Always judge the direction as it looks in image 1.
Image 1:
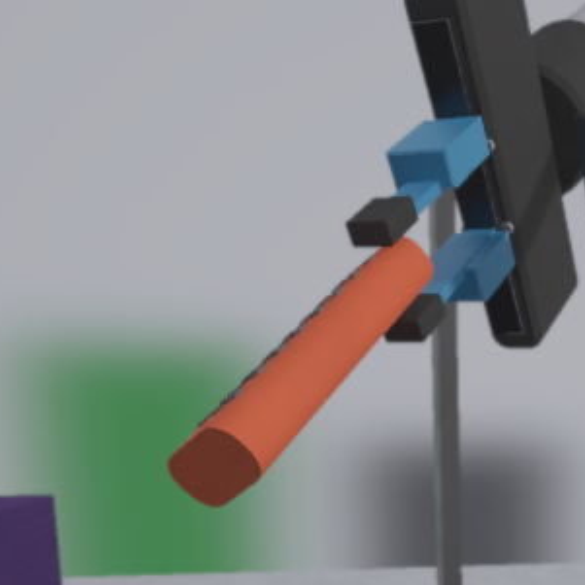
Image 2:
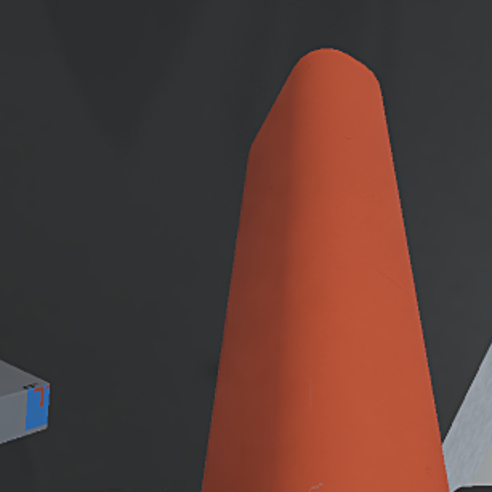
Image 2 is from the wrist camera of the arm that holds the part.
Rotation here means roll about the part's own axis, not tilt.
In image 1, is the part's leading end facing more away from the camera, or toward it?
toward
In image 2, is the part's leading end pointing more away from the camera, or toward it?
away
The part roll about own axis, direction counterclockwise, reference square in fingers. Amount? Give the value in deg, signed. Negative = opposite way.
30
